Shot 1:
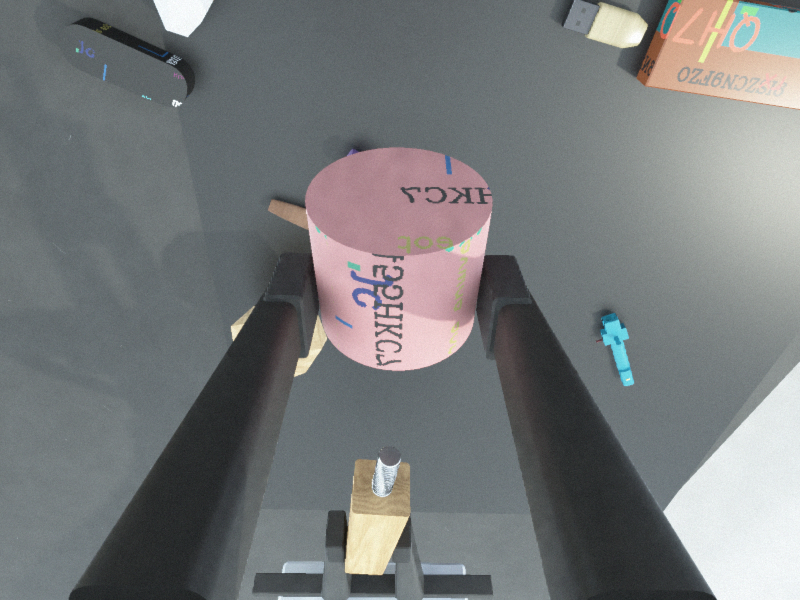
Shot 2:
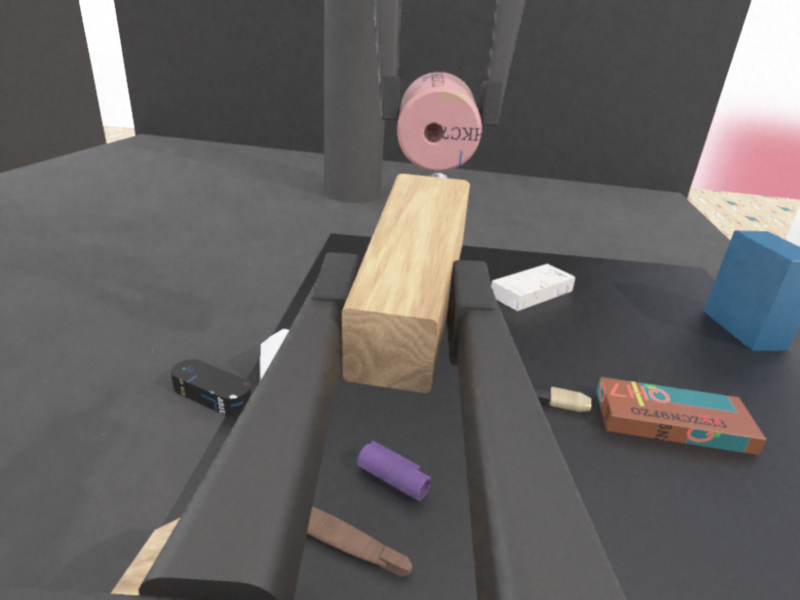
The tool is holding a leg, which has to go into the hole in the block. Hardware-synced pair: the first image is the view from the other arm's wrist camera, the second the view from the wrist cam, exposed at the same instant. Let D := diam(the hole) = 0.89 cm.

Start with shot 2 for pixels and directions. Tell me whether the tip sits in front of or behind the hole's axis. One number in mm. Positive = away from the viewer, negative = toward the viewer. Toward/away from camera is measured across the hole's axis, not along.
-2.5
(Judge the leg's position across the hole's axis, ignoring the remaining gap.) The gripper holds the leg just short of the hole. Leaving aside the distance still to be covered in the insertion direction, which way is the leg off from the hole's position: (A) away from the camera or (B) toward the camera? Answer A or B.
B
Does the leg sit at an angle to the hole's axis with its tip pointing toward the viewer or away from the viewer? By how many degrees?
Away, 1 degree
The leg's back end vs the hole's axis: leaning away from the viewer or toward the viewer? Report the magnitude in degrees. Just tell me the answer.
Toward, 1 degree
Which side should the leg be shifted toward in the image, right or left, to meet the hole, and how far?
Left, 0.7 mm
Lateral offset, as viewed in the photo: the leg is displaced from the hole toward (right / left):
Right
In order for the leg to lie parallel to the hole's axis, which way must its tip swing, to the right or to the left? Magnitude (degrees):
Left, 7 degrees
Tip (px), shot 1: (389, 456)
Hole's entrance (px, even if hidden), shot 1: (387, 311)
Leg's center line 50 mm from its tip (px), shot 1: (374, 517)
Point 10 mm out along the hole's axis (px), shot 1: (388, 337)
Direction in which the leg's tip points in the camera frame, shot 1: [0.14, -0.70, -0.70]
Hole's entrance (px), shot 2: (433, 133)
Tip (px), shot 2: (438, 184)
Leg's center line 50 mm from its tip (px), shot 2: (417, 253)
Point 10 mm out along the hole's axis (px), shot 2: (434, 140)
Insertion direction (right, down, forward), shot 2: [0.04, -0.55, 0.84]
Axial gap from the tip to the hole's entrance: 68.4 mm
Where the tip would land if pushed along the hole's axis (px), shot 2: (434, 127)
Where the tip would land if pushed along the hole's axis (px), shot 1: (388, 319)
